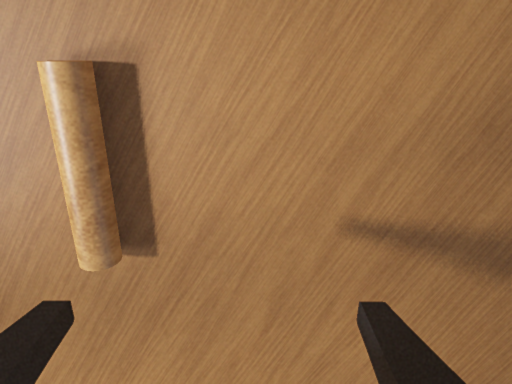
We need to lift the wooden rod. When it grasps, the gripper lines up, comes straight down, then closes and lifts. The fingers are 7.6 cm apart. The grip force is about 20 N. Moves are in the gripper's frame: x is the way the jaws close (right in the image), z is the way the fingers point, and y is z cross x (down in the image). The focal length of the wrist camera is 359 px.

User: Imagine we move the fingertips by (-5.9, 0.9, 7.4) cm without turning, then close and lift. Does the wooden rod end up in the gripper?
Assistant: Yes.

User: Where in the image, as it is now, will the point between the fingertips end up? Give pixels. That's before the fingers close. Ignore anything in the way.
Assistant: (105, 218)
